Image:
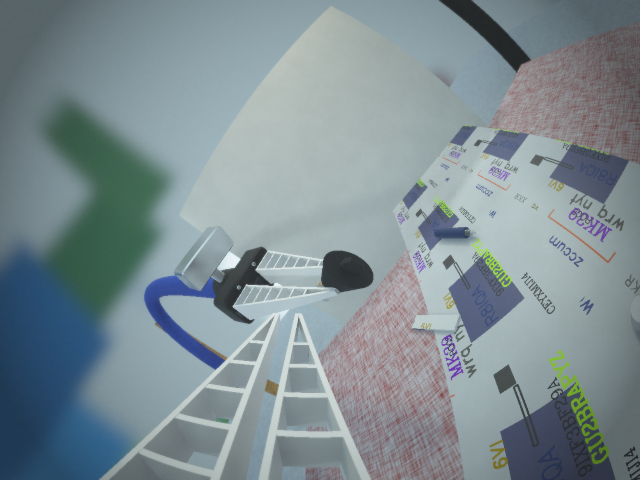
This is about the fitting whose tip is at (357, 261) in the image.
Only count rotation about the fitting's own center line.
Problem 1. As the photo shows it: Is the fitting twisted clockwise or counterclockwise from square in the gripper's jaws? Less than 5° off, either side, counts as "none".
counterclockwise
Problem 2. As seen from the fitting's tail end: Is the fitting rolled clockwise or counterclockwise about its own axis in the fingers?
clockwise
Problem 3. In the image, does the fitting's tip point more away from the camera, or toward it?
toward
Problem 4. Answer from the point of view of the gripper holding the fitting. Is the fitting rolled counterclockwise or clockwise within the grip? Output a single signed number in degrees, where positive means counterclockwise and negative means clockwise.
-8
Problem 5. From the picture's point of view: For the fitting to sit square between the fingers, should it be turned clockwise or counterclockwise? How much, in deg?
8° clockwise
